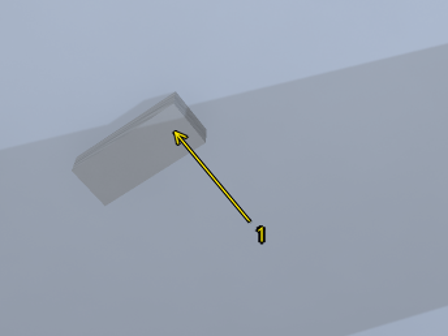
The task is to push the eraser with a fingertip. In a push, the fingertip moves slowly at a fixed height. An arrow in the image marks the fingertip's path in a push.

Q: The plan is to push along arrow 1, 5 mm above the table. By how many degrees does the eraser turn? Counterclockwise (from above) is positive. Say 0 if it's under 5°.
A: 24
